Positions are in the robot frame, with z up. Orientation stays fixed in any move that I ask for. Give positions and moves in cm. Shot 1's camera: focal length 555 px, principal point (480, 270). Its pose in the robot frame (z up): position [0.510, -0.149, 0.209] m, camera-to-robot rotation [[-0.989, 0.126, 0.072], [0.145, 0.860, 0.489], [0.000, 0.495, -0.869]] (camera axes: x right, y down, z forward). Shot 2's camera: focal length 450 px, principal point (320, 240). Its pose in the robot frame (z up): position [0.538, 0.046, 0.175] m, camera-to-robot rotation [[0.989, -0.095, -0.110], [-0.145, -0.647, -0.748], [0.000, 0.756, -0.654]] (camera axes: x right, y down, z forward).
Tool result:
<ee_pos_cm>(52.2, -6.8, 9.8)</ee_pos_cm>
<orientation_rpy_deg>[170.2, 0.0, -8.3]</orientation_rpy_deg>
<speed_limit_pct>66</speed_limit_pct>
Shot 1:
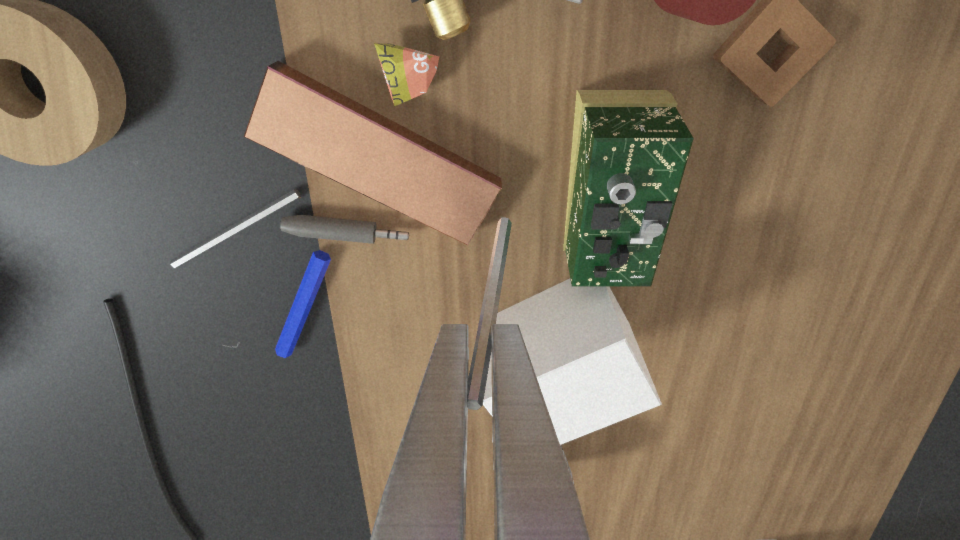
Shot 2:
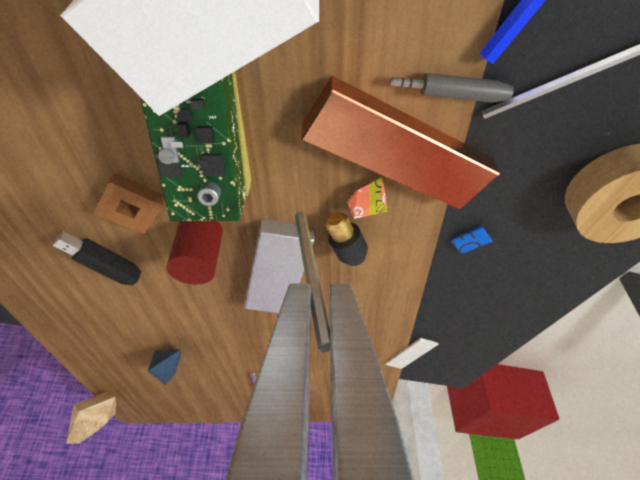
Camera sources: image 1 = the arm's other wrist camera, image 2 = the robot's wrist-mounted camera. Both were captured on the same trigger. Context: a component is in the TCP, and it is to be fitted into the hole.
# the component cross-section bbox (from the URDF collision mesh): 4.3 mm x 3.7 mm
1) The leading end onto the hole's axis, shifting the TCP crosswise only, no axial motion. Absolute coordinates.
(48.3, -6.3, 9.8)
